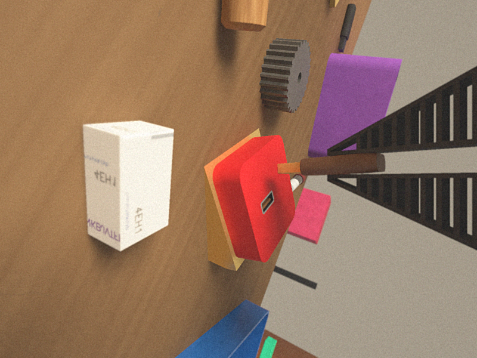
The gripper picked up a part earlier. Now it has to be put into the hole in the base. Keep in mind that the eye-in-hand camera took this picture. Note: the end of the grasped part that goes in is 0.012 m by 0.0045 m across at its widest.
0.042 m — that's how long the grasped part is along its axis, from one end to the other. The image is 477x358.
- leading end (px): (283, 169)
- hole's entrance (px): (267, 202)
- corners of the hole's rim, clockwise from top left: (271, 191), (273, 200), (263, 212), (261, 204)
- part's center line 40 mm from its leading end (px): (375, 162)
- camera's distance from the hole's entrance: 13.9 cm
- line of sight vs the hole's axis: 63 degrees
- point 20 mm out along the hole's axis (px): (306, 204)
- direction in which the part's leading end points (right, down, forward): [-0.78, 0.04, 0.63]
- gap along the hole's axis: 9.4 mm
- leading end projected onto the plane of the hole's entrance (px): (266, 169)
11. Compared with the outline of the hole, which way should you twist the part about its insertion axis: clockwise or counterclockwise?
Twist it counterclockwise.
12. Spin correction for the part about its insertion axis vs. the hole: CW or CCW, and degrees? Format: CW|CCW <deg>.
CCW 26
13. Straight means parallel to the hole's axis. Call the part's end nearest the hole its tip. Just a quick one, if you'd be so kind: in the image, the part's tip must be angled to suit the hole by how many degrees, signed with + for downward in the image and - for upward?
-2°
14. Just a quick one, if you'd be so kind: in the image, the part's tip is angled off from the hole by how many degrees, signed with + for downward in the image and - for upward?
+2°
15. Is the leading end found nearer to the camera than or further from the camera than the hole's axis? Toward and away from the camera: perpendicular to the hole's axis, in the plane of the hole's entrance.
nearer
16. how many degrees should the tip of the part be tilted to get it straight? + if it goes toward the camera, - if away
+6°
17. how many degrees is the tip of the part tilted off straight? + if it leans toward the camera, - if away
-6°
